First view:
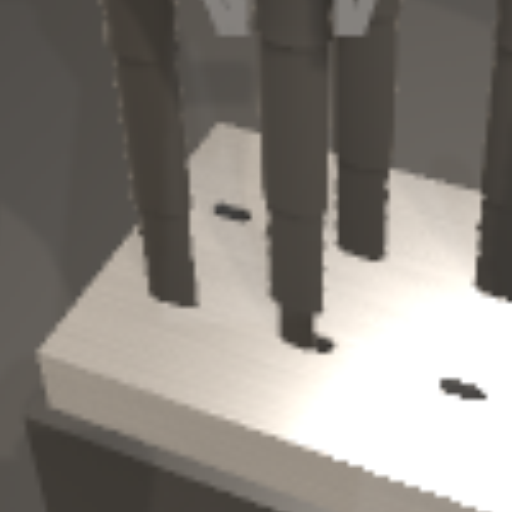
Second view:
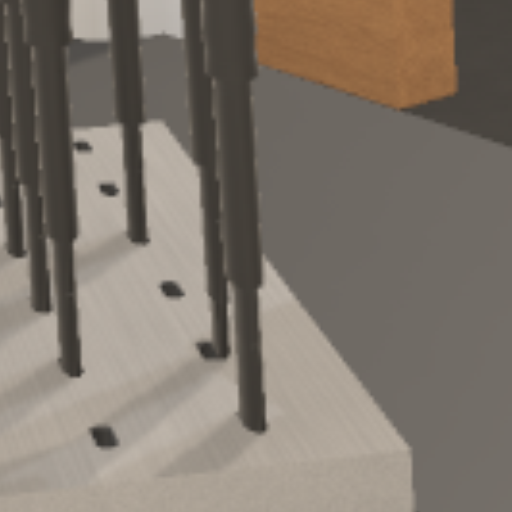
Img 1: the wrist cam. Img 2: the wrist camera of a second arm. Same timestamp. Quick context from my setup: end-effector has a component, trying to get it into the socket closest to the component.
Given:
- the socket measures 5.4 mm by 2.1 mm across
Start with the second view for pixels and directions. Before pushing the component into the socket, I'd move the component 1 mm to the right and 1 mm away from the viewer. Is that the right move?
Not yet. That move goes the wrong way. Turn the component 2.9° anticlockwise, as seen from its tail end. Shift the component 1 mm to the left and 1 mm away from the viewer. Then guide it straight in.
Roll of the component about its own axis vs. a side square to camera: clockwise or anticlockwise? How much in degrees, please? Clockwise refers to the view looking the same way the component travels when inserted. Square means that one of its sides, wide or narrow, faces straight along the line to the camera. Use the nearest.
Can't tell exactly from this view: somewhere between 16.0° clockwise and 28.0° anticlockwise. A closer look or another angle would help.
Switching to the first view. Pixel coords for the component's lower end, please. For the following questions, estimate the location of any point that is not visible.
[296, 343]
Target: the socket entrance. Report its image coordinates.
[311, 341]
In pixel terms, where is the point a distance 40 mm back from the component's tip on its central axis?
[293, 84]
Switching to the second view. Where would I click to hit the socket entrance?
[209, 350]
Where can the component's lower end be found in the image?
[221, 353]
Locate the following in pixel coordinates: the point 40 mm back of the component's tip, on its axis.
[199, 21]
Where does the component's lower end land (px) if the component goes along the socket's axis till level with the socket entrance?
[222, 354]
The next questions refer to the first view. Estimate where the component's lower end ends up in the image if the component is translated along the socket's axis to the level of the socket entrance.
[296, 344]
